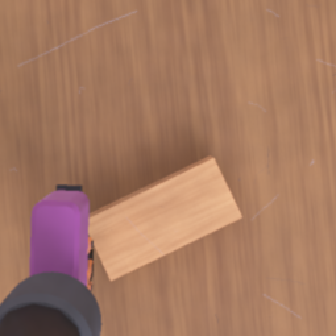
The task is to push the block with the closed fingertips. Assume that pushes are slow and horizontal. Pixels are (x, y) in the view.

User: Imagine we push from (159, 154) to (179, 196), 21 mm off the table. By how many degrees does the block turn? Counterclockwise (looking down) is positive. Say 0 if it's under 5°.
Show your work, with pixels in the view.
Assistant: In the view, it goes mostly down.
The center of mass is at (162, 216).
The push's line passes right of the center of mass.
Pushing down, right of the center of mass, turns it clockwise.
Answer: -24
